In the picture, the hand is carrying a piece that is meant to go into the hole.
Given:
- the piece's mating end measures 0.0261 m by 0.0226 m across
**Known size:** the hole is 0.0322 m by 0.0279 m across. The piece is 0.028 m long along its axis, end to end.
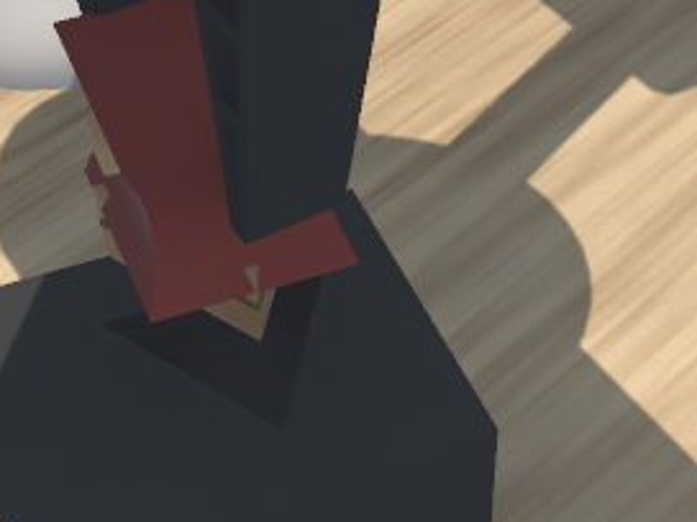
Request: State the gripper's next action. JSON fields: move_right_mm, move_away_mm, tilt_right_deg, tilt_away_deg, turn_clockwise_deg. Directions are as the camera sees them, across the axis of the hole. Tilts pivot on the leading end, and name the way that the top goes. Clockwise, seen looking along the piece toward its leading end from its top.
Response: {"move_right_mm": 0.3, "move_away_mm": 0.4, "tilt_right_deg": 0, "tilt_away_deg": 0, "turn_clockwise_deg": 0}
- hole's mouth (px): (235, 332)
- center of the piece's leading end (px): (224, 267)
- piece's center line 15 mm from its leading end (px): (210, 168)
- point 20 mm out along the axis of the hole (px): (219, 209)
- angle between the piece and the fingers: 0.9 degrees
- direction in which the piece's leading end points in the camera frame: [0.05, 0.58, 0.81]
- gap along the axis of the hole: 11.4 mm
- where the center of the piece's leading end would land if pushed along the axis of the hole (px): (233, 334)
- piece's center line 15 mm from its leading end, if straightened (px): (210, 168)
